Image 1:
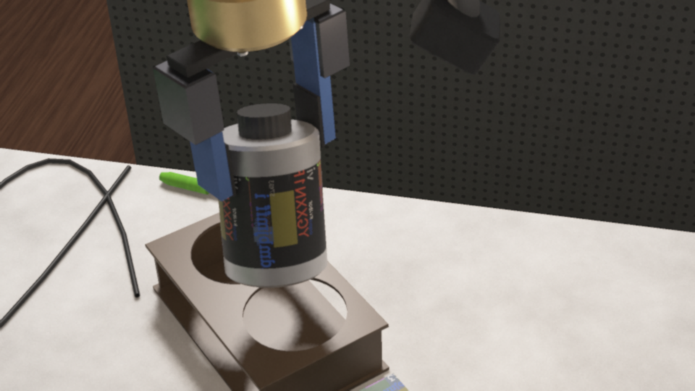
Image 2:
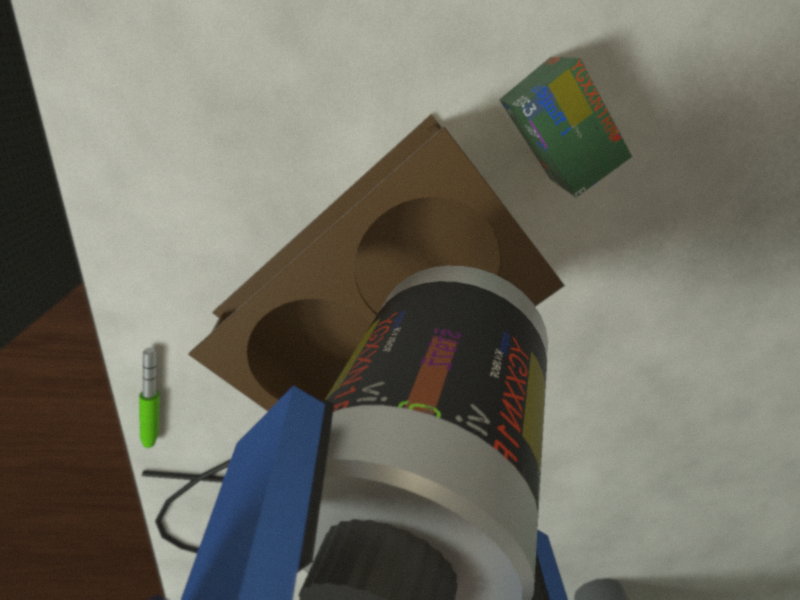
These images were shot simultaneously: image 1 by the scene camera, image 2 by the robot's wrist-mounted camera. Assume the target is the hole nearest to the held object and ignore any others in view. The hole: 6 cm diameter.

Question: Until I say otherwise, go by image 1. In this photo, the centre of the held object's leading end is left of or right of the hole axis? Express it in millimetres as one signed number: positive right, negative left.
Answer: -8.1
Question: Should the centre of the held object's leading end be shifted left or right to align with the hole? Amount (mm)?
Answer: 8.1 mm right
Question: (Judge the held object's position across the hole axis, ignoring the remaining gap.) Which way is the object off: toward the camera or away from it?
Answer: Toward the camera, 4.9 mm.
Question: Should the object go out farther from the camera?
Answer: Yes
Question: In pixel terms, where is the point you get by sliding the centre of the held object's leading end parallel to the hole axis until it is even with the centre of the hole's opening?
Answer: (281, 319)
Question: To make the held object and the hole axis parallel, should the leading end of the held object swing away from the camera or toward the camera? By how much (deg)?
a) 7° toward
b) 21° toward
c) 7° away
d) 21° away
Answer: d
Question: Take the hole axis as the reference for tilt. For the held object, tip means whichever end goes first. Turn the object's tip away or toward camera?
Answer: away
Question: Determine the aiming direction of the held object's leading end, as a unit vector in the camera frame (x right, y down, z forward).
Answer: [0.06, 0.95, 0.32]
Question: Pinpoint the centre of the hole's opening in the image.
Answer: (294, 312)
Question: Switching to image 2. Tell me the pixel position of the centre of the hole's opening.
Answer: (428, 269)
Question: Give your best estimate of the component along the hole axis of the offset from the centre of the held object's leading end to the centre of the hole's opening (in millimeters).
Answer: 39.6
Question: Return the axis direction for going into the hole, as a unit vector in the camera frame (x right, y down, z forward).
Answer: [-0.07, -0.48, 0.87]
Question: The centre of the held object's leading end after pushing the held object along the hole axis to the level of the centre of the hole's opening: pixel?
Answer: (443, 284)
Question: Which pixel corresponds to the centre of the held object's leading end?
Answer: (461, 336)
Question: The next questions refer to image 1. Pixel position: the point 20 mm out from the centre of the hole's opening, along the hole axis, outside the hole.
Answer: (292, 286)
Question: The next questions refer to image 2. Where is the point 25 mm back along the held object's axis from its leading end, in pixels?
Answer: (445, 386)
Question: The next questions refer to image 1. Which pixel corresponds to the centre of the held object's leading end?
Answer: (276, 268)
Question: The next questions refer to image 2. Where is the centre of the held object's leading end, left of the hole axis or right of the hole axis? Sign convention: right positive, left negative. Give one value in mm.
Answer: +4.2
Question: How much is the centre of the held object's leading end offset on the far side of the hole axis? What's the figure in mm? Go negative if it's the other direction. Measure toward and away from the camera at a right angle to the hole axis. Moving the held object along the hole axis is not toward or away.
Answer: +8.4
